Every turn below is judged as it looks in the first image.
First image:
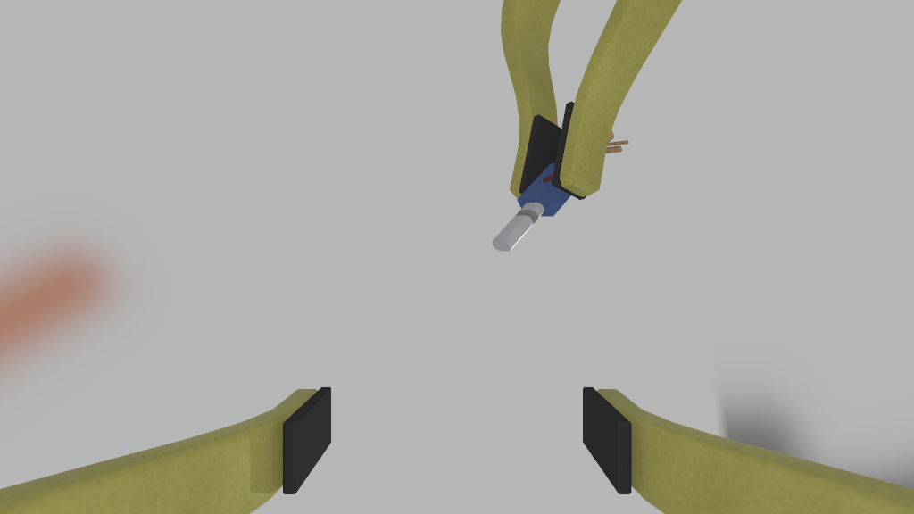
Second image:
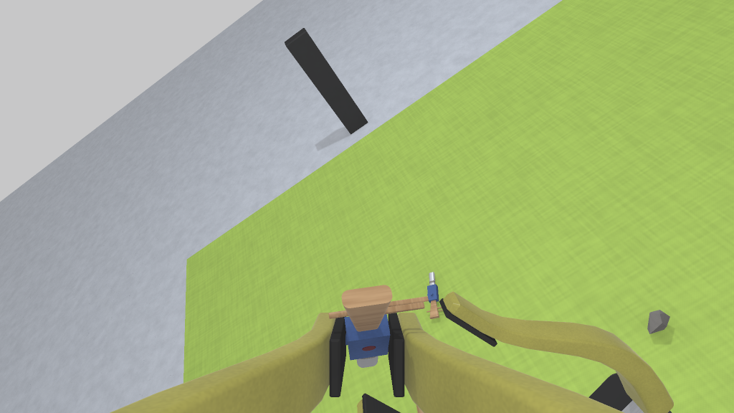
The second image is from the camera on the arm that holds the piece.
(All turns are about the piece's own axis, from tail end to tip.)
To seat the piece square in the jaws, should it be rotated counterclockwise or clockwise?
counterclockwise
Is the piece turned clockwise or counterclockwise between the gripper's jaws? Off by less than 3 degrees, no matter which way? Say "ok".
clockwise
